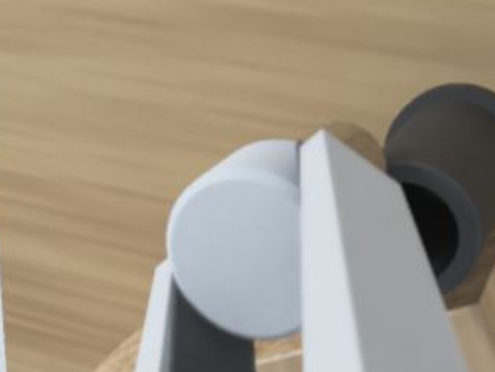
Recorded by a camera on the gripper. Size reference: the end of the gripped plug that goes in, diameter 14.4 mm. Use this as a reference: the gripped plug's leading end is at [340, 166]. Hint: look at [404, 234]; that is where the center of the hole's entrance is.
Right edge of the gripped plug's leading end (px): [386, 172]
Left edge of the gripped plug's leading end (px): [295, 161]
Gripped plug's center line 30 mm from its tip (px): [263, 243]
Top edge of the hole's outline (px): [408, 182]
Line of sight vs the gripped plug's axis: 24°
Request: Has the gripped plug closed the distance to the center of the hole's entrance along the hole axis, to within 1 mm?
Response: Yes
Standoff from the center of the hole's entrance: 0.3 mm
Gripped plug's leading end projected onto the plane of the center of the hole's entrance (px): [340, 166]
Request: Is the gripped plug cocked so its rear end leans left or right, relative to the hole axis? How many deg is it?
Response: Right, 1°
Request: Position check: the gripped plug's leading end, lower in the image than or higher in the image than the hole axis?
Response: Higher
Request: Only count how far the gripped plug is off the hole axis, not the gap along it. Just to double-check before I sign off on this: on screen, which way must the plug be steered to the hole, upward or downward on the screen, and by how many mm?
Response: Downward, 8.7 mm
